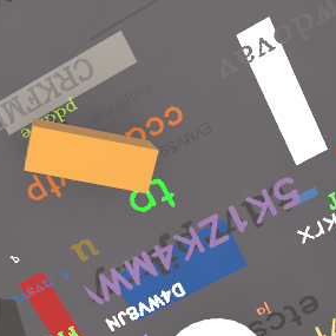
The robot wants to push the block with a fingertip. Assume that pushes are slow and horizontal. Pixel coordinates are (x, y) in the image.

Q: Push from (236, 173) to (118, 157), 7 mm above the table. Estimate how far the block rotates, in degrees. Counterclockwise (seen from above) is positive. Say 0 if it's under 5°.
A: 0

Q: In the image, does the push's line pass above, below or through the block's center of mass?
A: Through it

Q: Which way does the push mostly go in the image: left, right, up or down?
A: left
